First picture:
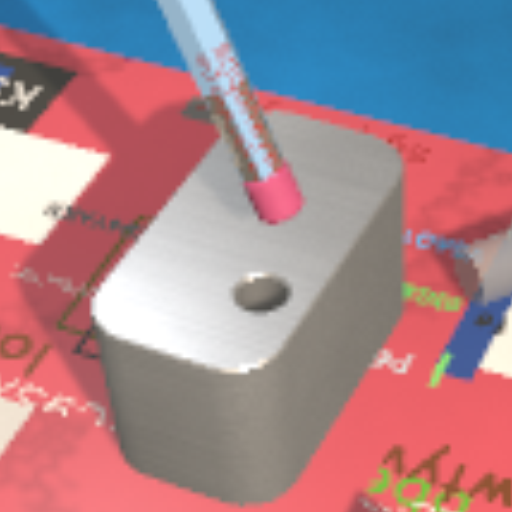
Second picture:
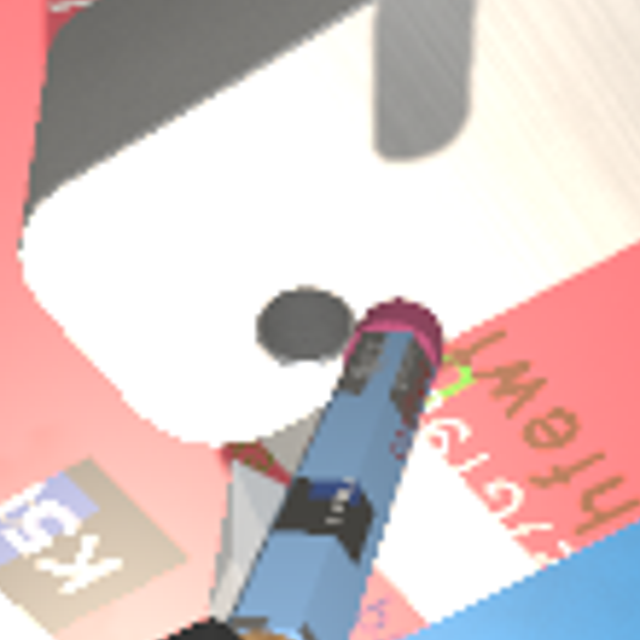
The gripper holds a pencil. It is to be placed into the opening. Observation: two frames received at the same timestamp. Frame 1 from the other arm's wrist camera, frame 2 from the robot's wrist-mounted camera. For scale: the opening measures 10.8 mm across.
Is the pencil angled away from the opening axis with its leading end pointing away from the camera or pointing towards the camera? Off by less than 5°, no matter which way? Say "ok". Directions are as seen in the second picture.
away
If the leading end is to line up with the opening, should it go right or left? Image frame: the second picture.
left
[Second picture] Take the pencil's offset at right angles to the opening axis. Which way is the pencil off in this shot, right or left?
It's off to the right.
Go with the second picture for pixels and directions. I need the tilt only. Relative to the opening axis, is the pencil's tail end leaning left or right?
left
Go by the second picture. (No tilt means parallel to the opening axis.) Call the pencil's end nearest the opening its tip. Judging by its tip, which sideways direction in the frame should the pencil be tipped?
Left
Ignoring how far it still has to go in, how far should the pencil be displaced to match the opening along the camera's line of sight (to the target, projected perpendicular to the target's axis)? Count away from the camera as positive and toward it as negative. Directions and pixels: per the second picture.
+6.1 mm
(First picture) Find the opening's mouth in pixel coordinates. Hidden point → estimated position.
(261, 292)
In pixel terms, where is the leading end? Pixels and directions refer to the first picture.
(283, 212)
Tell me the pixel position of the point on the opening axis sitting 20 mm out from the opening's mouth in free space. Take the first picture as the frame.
(253, 215)
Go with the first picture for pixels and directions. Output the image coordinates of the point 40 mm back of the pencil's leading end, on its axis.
(200, 34)
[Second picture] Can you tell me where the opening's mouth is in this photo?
(305, 328)
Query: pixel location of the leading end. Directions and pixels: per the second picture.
(401, 338)
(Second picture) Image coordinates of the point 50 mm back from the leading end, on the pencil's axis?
(330, 521)
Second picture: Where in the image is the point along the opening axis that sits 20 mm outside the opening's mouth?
(311, 439)
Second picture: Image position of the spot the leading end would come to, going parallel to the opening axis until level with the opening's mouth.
(394, 278)
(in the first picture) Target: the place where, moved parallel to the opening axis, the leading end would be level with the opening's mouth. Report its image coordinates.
(286, 255)
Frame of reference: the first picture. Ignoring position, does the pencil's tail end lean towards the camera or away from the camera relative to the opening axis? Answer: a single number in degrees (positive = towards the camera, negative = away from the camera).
-11.4
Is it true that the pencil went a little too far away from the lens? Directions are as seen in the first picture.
Yes
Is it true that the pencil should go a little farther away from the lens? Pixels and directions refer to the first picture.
No
